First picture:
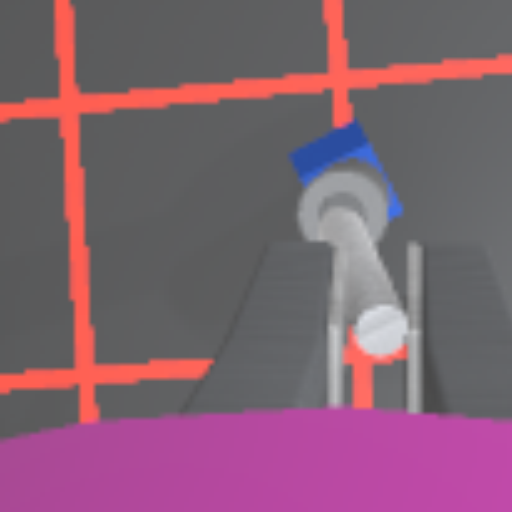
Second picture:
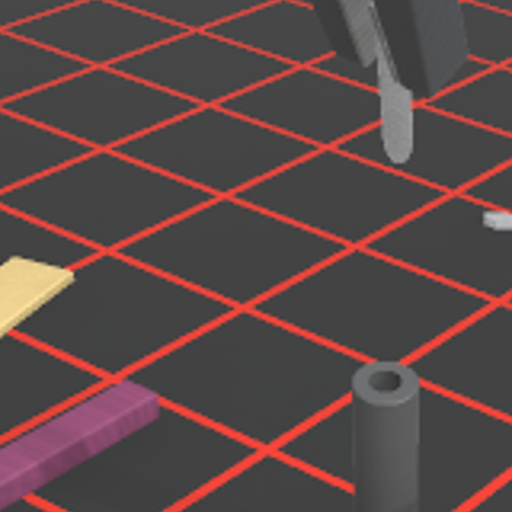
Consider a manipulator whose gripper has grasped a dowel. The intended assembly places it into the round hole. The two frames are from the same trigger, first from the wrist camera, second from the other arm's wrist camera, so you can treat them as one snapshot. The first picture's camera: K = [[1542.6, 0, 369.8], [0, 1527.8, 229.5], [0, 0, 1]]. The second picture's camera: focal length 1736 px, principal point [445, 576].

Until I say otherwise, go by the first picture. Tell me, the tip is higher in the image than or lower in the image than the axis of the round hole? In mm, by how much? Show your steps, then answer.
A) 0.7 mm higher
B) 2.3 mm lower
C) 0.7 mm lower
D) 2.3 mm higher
Tip at [337, 222], round hole at [342, 214]
Gap along the axis ≈ 47.3 mm
Pushed straight in, it lands at [349, 197]
Its miss has a component of 16.8 px up in the image
Scale that way ≈ 7.28 px/mm
Offset = 16.8 / 7.28 = 2.3 mm
Answer: D
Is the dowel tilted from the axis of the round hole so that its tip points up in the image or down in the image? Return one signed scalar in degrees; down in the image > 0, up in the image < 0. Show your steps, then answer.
Tip at [337, 222]
20 mm back along its center line: [366, 292]
If it were straight, that would be at [329, 237]
The difference has a component of 55.8 px down in the image
At about 10.64 px/mm, that's 55.8 / 10.64 = 5.2 mm
Its tail end leans asin(5.2 / 20) = 15° that way, so its tip points up in the image
Answer: -15
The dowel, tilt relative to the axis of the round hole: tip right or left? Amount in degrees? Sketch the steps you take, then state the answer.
Tip at [337, 222]
20 mm back along its center line: [366, 292]
If it were straight, that would be at [329, 237]
The difference has a component of 36.8 px right
At about 10.79 px/mm, that's 36.8 / 10.79 = 3.4 mm
Its tail end leans asin(3.4 / 20) = 10° that way, so its tip points left
Answer: 10° left
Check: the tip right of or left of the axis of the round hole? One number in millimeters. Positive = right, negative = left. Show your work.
Tip at [337, 222], round hole at [342, 214]
Gap along the axis ≈ 47.3 mm
Pushed straight in, it lands at [349, 197]
Its miss has a component of 7.6 px right
Scale that way ≈ 7.36 px/mm
Offset = 7.6 / 7.36 = 1.0 mm
Answer: 1.0
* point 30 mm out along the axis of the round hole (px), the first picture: [333, 231]
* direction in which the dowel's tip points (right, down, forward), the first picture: [-0.16, -0.33, 0.93]
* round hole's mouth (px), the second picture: [385, 381]
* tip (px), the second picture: [399, 155]
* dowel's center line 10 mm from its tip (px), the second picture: [396, 114]
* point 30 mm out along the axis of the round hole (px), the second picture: [385, 246]
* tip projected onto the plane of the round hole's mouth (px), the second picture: [397, 377]
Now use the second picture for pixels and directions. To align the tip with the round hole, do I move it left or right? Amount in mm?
2.3 mm left
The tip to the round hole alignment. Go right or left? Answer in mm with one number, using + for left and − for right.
2.3
